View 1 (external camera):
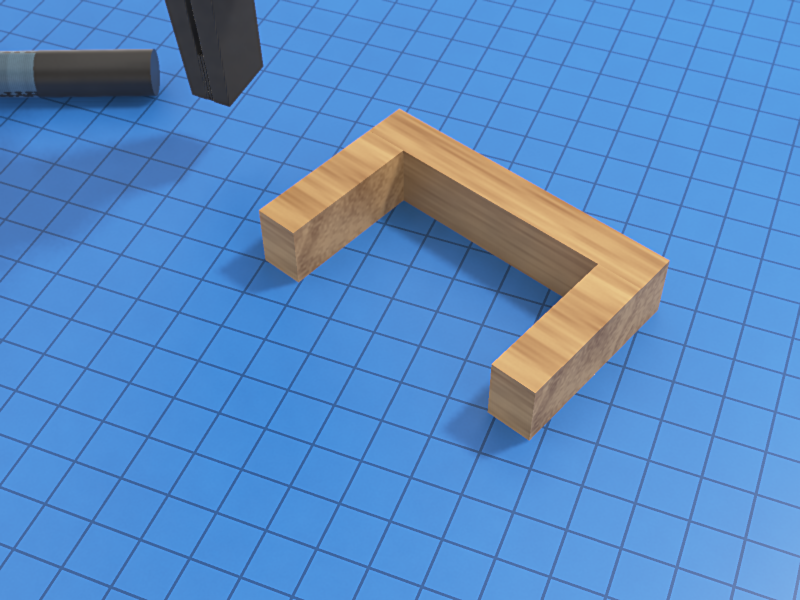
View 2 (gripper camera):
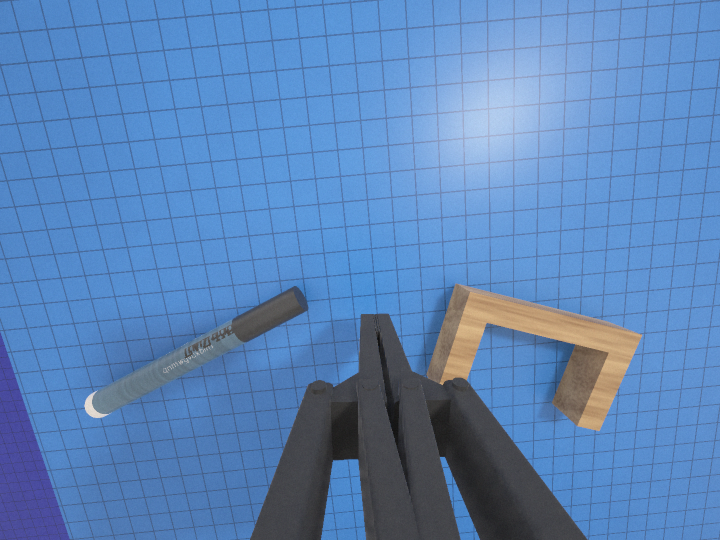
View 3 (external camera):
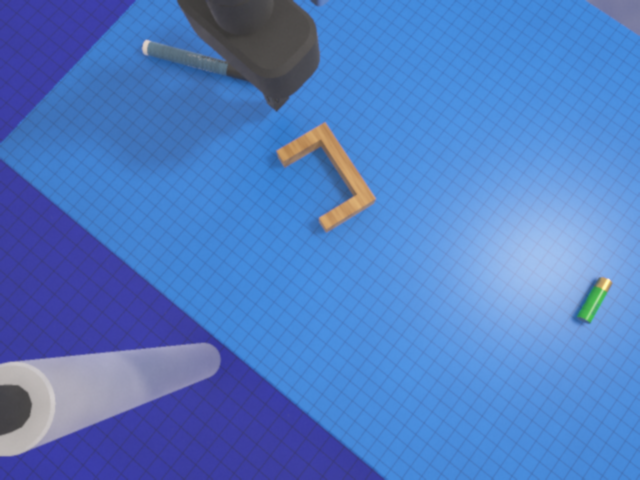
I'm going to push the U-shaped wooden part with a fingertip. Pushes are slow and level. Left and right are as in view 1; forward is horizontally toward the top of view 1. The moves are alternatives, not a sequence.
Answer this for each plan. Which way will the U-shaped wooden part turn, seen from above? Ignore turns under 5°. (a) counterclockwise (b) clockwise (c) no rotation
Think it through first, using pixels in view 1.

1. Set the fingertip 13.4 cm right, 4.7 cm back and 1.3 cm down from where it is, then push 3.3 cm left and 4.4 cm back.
Center of mass: (477, 243)
Path: (664, 209) to (566, 322)
Looking along the push, its line passes 3.9 cm left of the center of mass.
Pushing on the left turns it clockwise.
Answer: b

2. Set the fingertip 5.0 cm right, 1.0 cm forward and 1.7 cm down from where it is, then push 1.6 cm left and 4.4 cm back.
Center of mass: (477, 243)
Path: (384, 101) to (333, 191)
Looking along the push, its line passes 4.9 cm right of the center of mass.
Pushing on the right turns it counterclockwise.
Answer: a

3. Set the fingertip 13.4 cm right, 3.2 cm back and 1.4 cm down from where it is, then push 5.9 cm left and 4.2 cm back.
Center of mass: (477, 243)
Path: (658, 177) to (470, 279)
Looking along the push, its line passes 1.3 cm left of the center of mass.
Pushing on the left turns it clockwise.
Answer: b

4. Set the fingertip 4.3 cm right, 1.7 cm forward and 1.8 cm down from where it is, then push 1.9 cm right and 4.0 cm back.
Center of mass: (477, 243)
Path: (364, 91) to (421, 170)
The line of the push goes through the center of mass.
That leaves almost no lever to turn it.
Answer: c
